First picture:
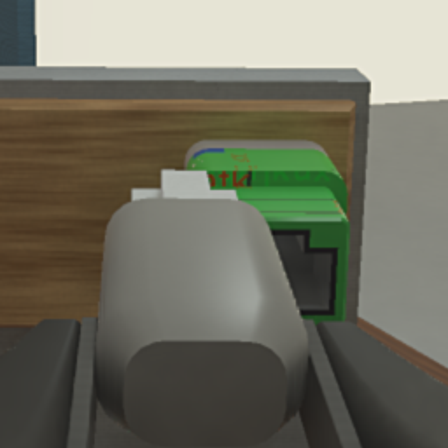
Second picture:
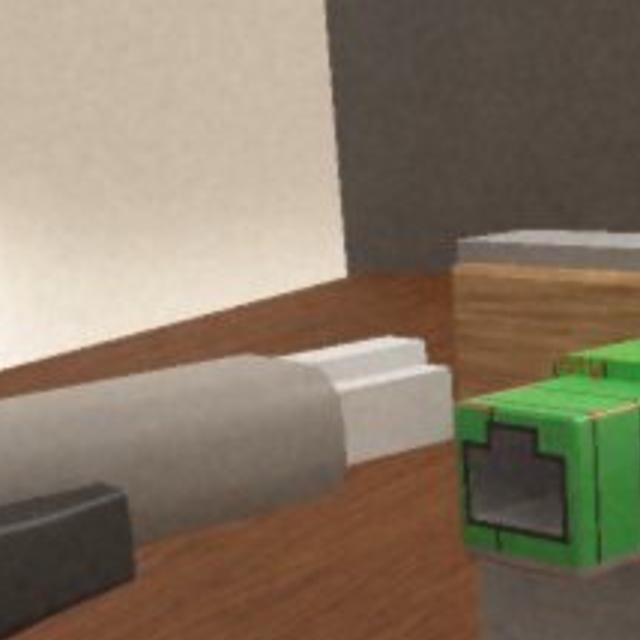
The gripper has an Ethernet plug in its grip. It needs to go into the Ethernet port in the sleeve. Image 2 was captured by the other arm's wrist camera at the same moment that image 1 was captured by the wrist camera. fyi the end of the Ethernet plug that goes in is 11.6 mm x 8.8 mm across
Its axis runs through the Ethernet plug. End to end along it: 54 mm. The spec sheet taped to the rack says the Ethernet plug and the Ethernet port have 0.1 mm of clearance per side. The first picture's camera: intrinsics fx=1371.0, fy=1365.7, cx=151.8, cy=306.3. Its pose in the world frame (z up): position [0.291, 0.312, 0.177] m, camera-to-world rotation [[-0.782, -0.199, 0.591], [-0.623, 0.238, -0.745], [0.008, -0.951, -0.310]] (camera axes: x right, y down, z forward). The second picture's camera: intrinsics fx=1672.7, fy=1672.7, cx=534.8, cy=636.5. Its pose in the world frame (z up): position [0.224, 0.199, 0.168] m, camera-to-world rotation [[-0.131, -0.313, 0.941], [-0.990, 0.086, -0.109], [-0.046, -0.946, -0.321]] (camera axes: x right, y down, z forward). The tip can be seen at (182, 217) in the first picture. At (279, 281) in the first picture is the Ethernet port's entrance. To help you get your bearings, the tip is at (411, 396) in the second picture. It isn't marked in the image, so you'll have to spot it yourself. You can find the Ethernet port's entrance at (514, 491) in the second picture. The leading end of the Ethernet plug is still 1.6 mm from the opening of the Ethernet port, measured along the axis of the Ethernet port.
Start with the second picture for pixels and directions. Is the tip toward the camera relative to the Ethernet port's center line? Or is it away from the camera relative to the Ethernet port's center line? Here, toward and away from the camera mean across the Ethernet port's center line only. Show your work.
The second picture: tip at (411, 396), Ethernet port at (514, 491)
The first picture: tip at (182, 217), Ethernet port at (279, 281)
Let g be the gap along the axis, d the offset away from the second picture's camera, and s the offset downward in the second picture
s ≈ -11.0 mm
In the second picture it looks 6.8 mm out along the axis: 0.72 g + 0.69 d + 0.03 s = 6.8
In the first picture it looks -8.0 mm across the axis (right is positive): -1.0 d - 0.06 s = -8.0
Solving: g = 1.6 mm, d = 8.7 mm
Final answer: away
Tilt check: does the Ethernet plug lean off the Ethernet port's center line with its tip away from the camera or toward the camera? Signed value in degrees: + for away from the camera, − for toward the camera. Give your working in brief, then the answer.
Tip at (411, 396)
30 mm back along its center line: (146, 456)
If it were straight, that would be at (146, 456)
The difference has a component of 0.0 px away from the camera
At about 6.52 px/mm, that's 0.0 / 6.52 = 0.0 mm
Its back end leans asin(0.0 / 30) = 0° that way
Final answer: 0
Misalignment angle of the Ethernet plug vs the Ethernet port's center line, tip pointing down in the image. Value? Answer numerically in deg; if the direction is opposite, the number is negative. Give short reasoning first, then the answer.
Tip at (411, 396)
30 mm back along its center line: (146, 456)
If it were straight, that would be at (146, 456)
The difference has a component of 0.0 px up in the image
At about 12.21 px/mm, that's 0.0 / 12.21 = 0.0 mm
Its back end leans asin(0.0 / 30) = 0° that way
Final answer: 0
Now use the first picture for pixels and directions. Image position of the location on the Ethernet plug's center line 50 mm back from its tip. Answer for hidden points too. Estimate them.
(202, 374)
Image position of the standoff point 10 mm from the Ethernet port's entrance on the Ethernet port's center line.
(288, 308)
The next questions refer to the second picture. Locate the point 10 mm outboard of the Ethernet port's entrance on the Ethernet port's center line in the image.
(436, 514)
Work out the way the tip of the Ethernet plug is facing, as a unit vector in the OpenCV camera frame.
[0.69, -0.26, 0.68]
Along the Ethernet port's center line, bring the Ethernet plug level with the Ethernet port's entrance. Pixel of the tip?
(424, 393)
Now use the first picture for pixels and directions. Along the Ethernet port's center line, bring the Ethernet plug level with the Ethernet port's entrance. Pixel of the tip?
(182, 213)
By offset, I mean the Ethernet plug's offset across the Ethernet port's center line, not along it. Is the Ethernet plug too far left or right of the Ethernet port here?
left
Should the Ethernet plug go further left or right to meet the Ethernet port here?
right
